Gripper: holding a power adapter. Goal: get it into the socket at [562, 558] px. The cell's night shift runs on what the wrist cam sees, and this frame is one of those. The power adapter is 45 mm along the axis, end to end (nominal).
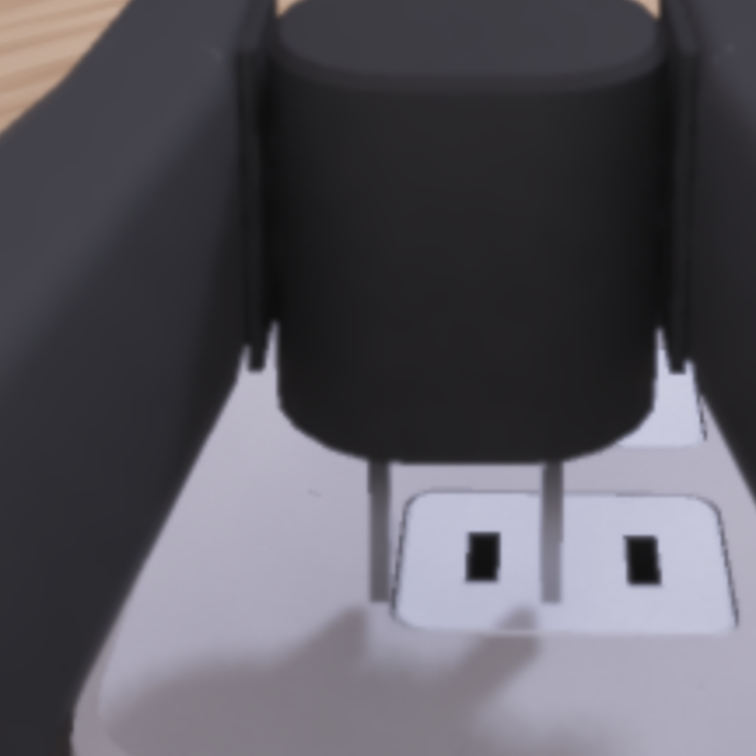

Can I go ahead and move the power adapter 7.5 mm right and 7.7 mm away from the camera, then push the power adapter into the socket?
No. Swing the power adapter's rear end 3° away from the camera, pivoting on its lower end. Twist it 2° clockwise, as seen from its rear end. Then make that move, and guide it straight in.
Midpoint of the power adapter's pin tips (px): (465, 581)
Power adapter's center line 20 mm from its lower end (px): (466, 343)
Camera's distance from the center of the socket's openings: 16.2 cm
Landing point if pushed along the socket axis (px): (465, 612)
